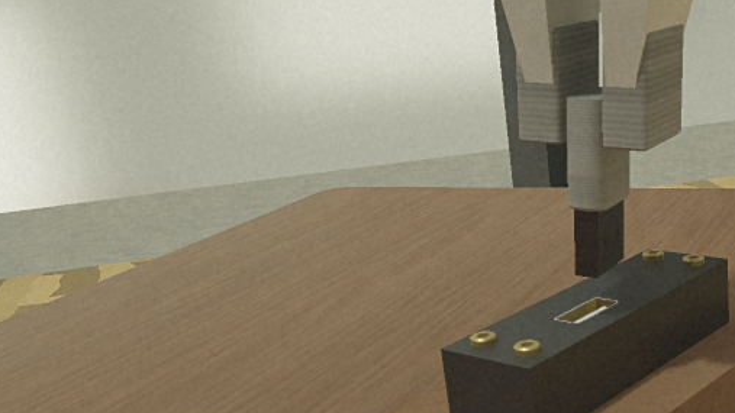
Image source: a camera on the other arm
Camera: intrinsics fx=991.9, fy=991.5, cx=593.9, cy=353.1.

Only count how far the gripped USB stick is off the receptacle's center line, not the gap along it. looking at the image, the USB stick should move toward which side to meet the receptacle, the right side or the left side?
the left side
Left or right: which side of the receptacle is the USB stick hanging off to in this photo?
right
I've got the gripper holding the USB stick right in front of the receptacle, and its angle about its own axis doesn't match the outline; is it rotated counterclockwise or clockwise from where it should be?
It's rotated 12.1° counterclockwise from where it should be.
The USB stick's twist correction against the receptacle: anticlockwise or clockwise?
The twist correction is clockwise.
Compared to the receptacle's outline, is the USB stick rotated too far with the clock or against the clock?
against
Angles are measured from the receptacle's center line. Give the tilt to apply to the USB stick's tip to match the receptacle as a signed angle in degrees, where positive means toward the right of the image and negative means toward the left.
+3.6°
